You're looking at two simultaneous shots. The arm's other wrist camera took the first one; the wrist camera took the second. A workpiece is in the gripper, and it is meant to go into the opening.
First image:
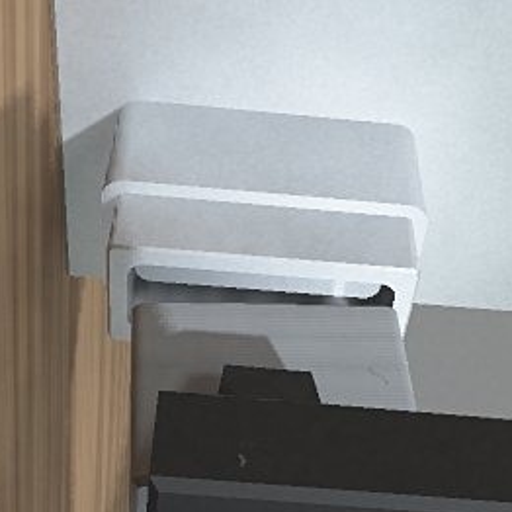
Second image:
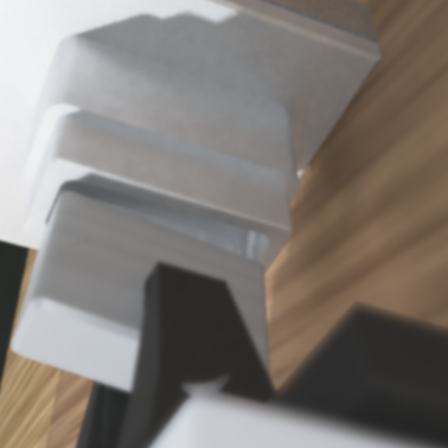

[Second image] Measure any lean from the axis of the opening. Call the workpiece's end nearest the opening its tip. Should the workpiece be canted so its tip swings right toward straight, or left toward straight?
Left
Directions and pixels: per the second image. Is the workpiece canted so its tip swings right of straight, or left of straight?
Right
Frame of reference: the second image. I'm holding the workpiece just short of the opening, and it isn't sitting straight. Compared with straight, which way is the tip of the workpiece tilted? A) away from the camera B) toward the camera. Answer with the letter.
A
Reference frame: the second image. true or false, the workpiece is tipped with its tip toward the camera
false
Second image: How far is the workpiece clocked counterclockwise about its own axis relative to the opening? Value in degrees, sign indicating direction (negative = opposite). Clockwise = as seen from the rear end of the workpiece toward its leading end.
-1
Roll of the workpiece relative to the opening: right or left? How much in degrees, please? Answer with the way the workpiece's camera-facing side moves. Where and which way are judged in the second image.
Right, 1°
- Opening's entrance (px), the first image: [259, 307]
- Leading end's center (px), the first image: [263, 325]
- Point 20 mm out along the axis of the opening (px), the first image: [256, 425]
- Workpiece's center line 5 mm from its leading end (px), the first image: [266, 357]
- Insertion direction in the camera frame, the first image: [0.00, -0.70, 0.72]
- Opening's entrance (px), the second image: [158, 233]
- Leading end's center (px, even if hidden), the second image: [154, 249]
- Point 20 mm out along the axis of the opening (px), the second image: [156, 333]
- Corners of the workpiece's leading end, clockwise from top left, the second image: [67, 191], [260, 263], [235, 303], [48, 235]
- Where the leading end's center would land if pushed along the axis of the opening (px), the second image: [155, 233]
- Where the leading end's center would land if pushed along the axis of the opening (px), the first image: [263, 306]
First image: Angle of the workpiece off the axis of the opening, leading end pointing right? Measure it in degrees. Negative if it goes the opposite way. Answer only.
-5
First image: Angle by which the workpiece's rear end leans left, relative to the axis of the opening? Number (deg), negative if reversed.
-5
